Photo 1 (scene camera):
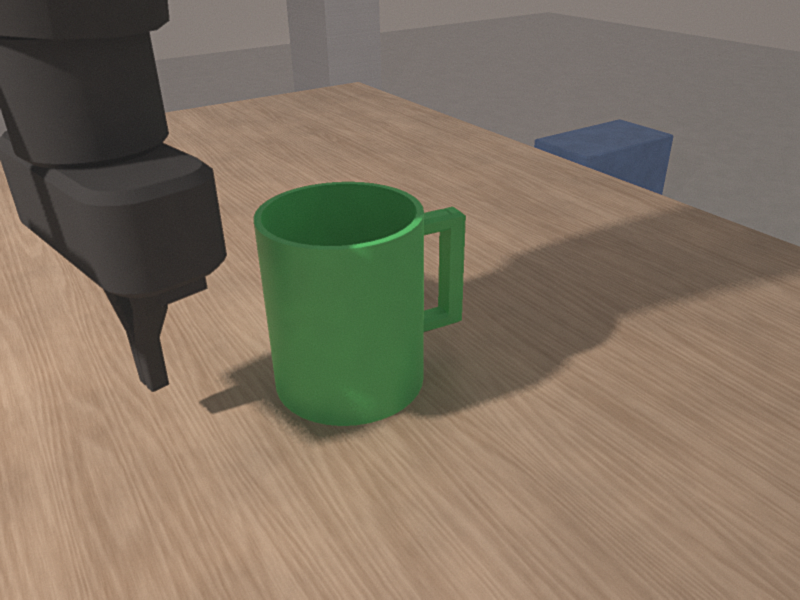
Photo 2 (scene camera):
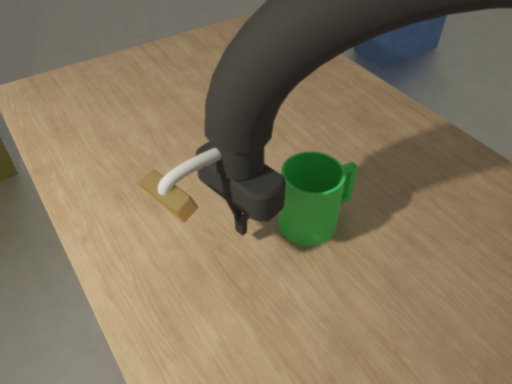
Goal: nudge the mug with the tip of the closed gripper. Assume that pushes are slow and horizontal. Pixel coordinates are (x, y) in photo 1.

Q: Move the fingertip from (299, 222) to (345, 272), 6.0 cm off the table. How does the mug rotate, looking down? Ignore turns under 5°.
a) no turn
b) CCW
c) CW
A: a

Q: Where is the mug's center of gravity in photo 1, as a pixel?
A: (356, 308)
